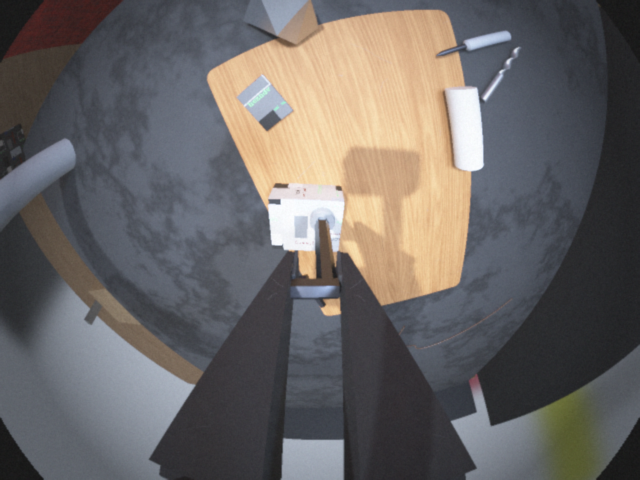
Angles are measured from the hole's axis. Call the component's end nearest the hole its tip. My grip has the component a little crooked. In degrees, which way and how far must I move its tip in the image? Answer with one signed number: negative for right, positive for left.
-3°
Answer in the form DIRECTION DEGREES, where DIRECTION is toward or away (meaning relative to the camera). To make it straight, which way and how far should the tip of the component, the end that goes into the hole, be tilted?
toward 4
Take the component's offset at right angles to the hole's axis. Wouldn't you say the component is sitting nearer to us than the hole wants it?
Yes
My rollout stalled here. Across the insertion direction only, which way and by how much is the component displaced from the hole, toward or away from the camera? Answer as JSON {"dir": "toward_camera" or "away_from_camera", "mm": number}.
{"dir": "toward_camera", "mm": 14}
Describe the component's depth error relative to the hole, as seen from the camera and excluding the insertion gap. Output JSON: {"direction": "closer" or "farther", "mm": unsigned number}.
{"direction": "closer", "mm": 14}
